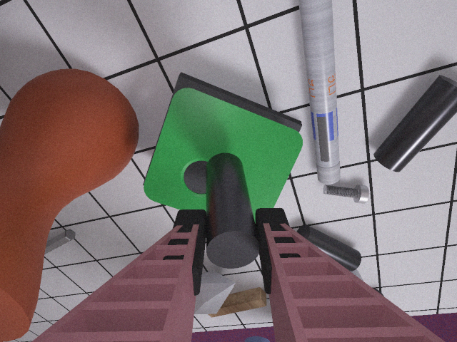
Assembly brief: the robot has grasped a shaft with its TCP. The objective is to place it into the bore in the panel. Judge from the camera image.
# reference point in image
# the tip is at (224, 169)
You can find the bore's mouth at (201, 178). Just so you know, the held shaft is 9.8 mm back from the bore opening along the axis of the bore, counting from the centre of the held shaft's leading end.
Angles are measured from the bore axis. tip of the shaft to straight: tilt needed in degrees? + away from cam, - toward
+15°
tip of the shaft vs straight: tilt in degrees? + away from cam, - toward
-15°
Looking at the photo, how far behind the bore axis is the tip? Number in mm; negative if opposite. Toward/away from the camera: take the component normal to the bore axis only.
-7.3
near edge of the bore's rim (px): (200, 161)
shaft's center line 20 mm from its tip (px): (227, 196)
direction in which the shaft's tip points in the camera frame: [-0.07, -0.54, 0.84]
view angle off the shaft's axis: 32°
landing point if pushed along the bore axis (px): (223, 163)
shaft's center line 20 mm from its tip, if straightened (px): (226, 184)
